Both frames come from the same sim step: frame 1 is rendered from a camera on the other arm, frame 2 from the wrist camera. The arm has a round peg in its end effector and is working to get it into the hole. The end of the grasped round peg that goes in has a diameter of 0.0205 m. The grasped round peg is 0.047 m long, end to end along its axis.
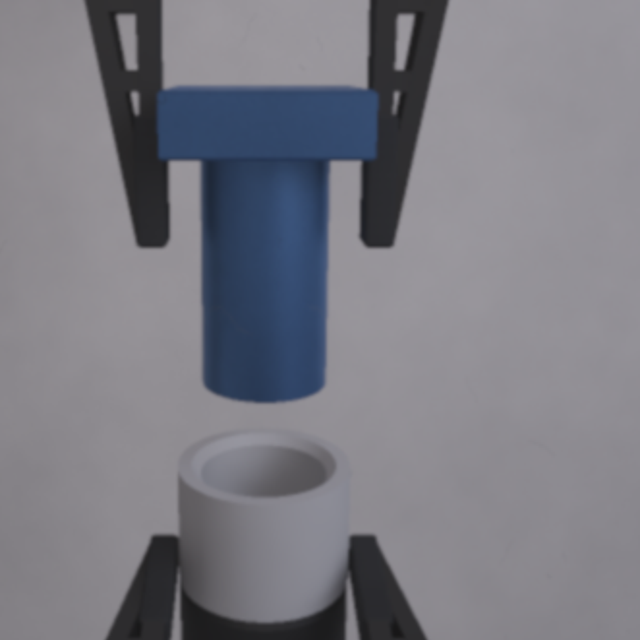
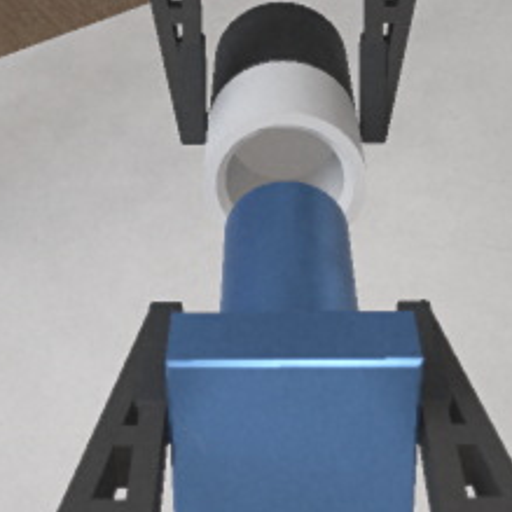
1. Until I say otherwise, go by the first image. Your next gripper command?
It's lined up and straight, so slide it straight in.
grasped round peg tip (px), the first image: (264, 380)
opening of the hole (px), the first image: (263, 462)
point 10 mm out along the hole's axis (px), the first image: (264, 407)
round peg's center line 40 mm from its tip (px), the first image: (265, 136)
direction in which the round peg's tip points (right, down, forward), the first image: [0.00, 0.98, 0.21]
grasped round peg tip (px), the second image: (286, 234)
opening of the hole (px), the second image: (284, 185)
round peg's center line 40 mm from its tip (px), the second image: (292, 416)
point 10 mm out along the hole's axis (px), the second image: (285, 217)
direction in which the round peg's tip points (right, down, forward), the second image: [0.00, -0.36, 0.93]
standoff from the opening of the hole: 15 mm
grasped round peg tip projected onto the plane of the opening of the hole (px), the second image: (284, 185)
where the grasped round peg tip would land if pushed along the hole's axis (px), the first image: (263, 462)
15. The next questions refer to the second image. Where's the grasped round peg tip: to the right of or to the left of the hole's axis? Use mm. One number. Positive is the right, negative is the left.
0
